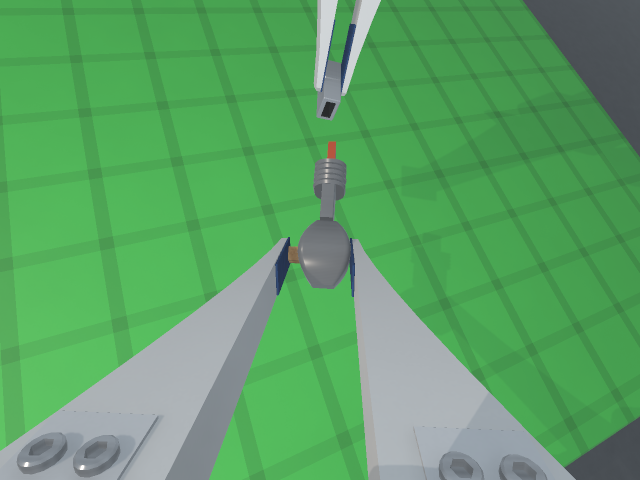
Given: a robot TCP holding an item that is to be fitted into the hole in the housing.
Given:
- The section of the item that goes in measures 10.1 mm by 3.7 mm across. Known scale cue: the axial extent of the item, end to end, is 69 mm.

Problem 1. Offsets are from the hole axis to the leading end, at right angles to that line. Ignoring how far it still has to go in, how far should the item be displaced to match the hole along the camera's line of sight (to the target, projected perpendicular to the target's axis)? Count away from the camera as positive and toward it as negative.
+5.5 mm
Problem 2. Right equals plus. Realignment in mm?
-2.7 mm
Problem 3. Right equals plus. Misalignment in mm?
2.7 mm
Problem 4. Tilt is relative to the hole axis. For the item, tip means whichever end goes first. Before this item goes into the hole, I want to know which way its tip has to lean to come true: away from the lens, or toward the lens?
Away from the lens
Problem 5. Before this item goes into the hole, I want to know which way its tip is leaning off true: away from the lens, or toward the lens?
Toward the lens
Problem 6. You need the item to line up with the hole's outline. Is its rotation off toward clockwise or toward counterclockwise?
It's off toward counterclockwise.
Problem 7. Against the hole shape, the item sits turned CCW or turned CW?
CCW
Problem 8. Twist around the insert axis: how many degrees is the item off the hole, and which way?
17°, counterclockwise
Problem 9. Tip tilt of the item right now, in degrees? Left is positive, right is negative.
-2°
